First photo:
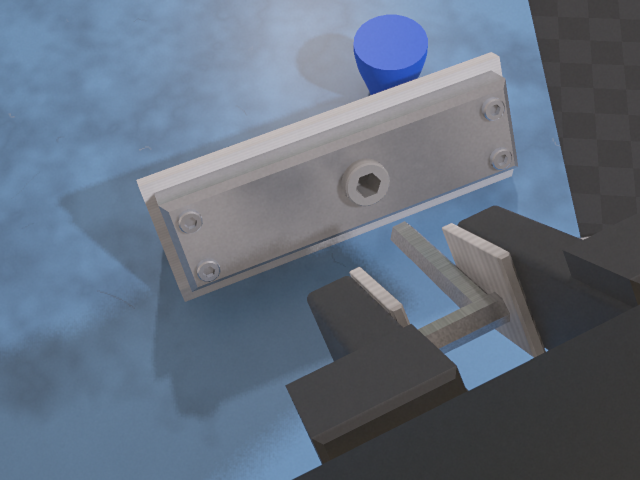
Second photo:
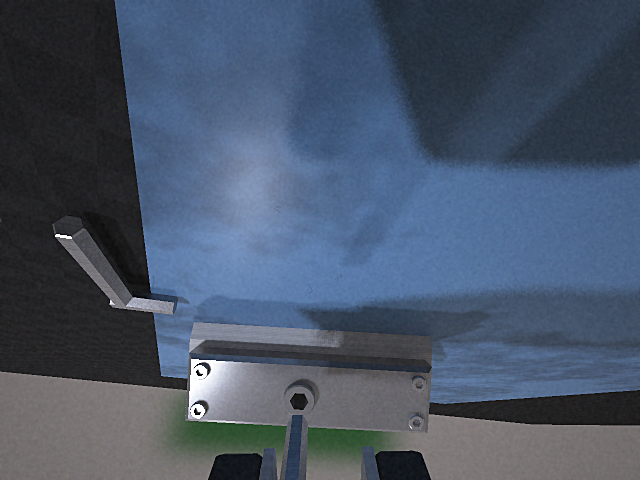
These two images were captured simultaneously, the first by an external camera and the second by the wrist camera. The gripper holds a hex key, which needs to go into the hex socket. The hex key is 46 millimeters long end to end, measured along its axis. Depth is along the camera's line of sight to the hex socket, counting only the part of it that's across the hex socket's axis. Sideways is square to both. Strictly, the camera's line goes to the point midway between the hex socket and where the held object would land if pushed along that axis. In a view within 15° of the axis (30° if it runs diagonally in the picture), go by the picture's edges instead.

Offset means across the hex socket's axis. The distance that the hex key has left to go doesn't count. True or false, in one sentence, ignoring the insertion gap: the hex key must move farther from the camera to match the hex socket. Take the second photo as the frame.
True, it must move farther from the camera.

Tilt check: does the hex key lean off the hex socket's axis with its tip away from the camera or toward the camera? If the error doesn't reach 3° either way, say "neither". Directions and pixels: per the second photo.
Toward

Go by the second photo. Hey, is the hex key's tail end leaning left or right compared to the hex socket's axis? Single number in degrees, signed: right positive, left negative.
0
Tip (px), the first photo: (401, 233)
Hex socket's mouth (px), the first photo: (368, 185)
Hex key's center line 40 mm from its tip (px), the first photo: (481, 307)
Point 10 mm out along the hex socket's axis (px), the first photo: (383, 201)
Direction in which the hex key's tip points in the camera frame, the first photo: [-0.27, -0.34, 0.90]
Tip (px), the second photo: (297, 422)
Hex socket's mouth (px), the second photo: (299, 401)
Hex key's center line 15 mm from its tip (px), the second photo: (294, 462)
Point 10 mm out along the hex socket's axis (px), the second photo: (297, 416)
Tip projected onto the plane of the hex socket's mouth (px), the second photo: (300, 391)
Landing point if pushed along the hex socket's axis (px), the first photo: (370, 198)

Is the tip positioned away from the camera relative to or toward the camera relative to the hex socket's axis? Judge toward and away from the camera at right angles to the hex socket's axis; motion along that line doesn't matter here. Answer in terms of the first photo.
Away
